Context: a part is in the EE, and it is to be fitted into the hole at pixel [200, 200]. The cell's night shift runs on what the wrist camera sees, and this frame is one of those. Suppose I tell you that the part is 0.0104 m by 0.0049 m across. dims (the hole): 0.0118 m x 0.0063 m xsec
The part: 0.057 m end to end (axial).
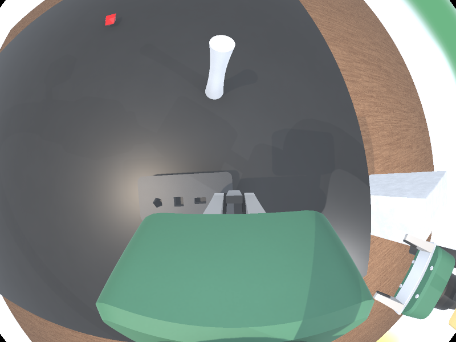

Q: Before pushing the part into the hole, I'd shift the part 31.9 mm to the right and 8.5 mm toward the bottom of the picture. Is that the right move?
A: No. That move goes the wrong way. Swing the part's rear end 10 degrees to the right, pivoting on its tip. Twist it 2 degrees anticlockwise, as seen from its rear end. Shift the part 31.9 mm to the left and 8.5 mm toward the bottom of the picture. Then push it straight in.
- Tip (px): x=234, y=192
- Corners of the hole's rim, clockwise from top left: x=194, y=197, x=206, y=197, x=206, y=203, x=194, y=204
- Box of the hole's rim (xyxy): [194, 197, 206, 204]
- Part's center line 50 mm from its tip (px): x=234, y=198
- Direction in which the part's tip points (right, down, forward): [0.04, 0.05, 1.00]
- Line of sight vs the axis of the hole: 7 degrees

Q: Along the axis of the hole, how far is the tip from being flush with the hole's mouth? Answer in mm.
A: Hard to tell when looking along the axis: probably 0 to 14 mm. A side view would settle it.
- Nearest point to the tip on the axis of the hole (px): x=200, y=202
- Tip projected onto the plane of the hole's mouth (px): x=232, y=191
